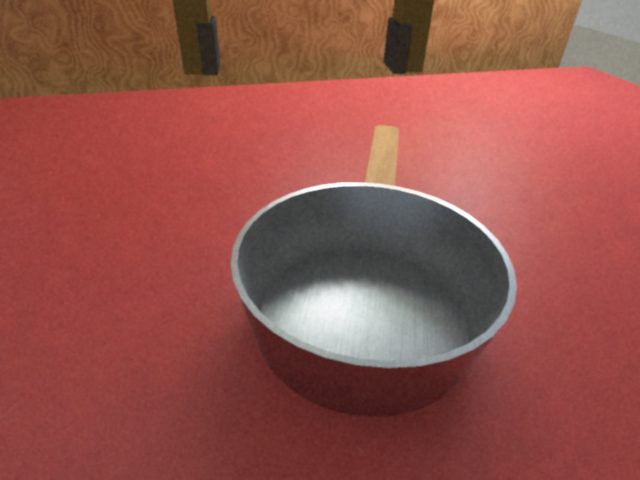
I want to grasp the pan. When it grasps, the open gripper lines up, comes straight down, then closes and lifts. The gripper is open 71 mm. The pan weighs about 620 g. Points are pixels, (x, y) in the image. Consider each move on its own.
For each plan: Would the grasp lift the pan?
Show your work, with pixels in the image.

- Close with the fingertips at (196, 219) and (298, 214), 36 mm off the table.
Way in: a finger hits the pan at (306, 190).
Answer: No.

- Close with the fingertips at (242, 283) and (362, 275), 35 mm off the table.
Way in: a finger hits the pan at (238, 248).
Answer: No.
